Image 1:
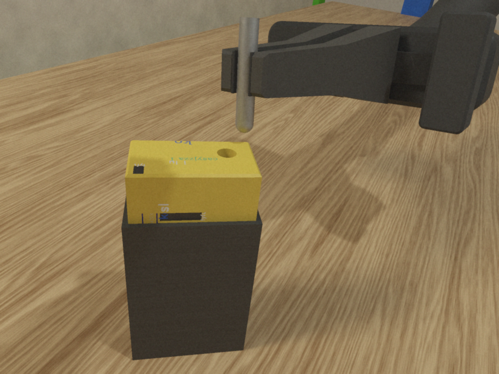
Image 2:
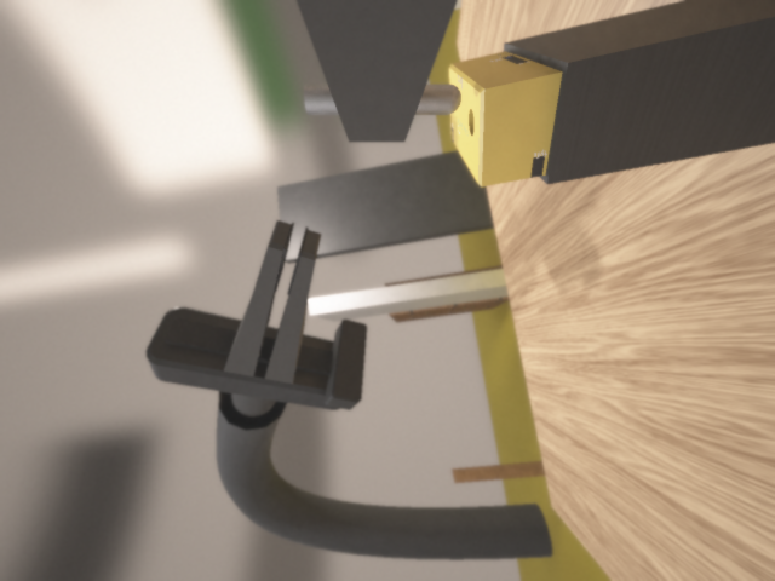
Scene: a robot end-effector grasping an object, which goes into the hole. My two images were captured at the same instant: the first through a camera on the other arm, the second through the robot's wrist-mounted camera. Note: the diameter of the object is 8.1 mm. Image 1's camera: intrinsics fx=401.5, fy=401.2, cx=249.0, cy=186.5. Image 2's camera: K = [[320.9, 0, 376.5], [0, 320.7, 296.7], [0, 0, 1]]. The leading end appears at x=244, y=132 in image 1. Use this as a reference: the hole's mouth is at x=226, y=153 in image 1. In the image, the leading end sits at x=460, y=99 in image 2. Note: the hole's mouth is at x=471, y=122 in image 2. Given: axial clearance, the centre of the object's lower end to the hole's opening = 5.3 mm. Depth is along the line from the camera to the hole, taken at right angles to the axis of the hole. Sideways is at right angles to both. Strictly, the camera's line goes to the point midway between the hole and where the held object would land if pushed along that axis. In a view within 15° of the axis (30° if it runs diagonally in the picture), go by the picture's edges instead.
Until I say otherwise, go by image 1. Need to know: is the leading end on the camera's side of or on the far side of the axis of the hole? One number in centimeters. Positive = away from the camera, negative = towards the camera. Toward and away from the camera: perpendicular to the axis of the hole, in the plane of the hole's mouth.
+1.12

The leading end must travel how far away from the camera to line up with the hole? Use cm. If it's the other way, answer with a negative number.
-1.12

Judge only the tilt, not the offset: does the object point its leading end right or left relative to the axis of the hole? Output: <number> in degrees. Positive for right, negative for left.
+3.0

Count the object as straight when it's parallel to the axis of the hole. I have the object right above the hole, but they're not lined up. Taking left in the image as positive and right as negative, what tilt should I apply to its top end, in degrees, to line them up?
-3.0°

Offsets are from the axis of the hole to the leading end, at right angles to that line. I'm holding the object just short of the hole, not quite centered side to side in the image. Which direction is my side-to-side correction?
Leftward.

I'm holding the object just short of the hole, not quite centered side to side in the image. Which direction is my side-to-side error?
Rightward.

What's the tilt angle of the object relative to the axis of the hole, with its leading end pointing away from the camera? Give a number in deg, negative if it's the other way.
-10.5
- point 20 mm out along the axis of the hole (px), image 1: x=230, y=109
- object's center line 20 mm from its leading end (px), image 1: x=246, y=87
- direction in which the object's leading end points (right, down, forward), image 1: [-0.05, 0.93, 0.37]
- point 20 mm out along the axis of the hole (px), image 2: x=414, y=134
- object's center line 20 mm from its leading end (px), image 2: x=396, y=99
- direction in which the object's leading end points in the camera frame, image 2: [1.00, 0.00, 0.00]
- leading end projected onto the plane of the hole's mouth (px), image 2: x=478, y=95
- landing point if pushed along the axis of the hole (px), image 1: x=242, y=143
